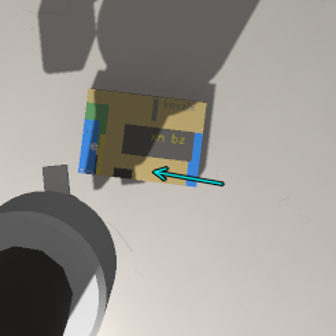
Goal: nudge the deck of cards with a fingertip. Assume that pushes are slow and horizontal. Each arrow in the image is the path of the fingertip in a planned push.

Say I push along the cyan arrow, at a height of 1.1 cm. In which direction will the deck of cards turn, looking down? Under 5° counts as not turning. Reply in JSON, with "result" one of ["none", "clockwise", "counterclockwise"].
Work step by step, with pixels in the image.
The push goes from (222, 183) to (154, 172).
In the image, it goes mostly left.
The center of mass is at (142, 136).
The push's line passes below the center of mass.
Pushing left, below the center of mass, turns it clockwise.
Answer: {"result": "clockwise"}
